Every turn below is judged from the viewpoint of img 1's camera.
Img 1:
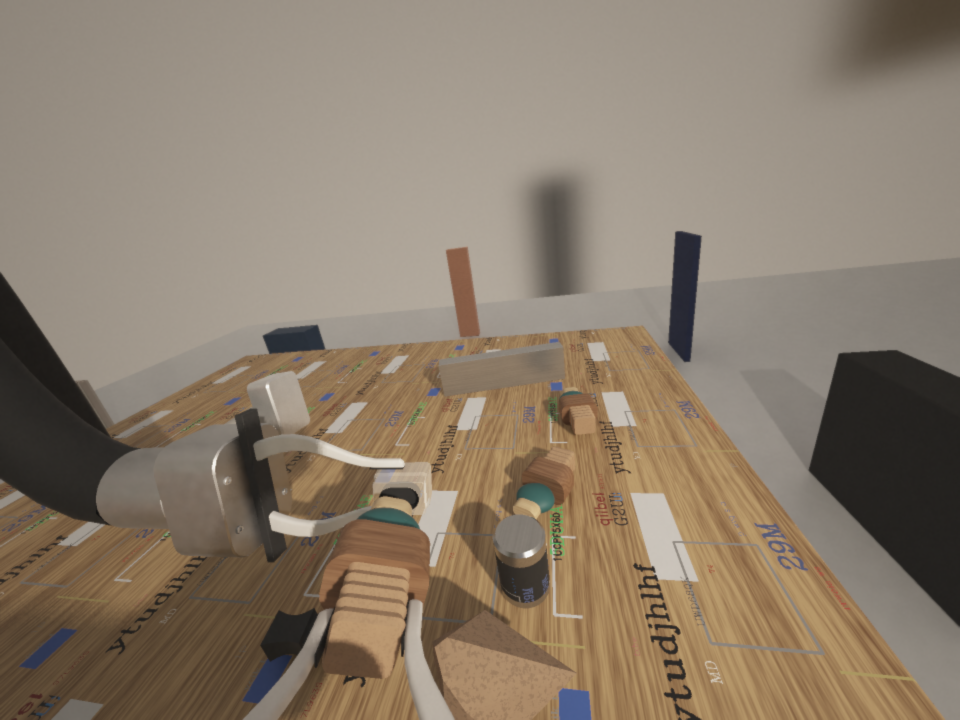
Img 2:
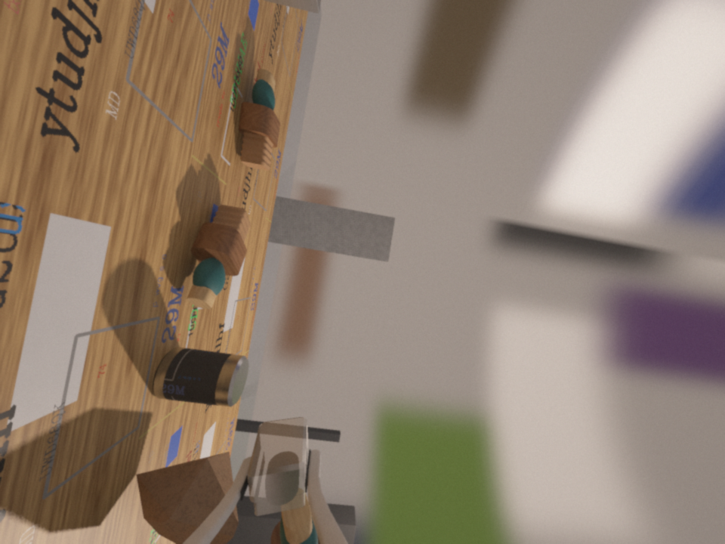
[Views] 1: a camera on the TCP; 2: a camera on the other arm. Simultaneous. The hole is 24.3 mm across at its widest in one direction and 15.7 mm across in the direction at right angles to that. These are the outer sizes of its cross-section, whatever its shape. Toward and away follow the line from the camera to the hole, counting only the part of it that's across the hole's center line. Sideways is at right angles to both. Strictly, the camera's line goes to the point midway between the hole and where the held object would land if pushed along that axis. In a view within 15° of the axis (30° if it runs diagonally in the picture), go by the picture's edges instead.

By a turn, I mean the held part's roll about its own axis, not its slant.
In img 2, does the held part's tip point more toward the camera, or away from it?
Toward

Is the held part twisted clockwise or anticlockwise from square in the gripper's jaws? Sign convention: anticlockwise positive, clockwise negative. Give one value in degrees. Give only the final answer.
-16

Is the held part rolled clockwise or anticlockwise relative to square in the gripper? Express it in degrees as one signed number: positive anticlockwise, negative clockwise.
-16
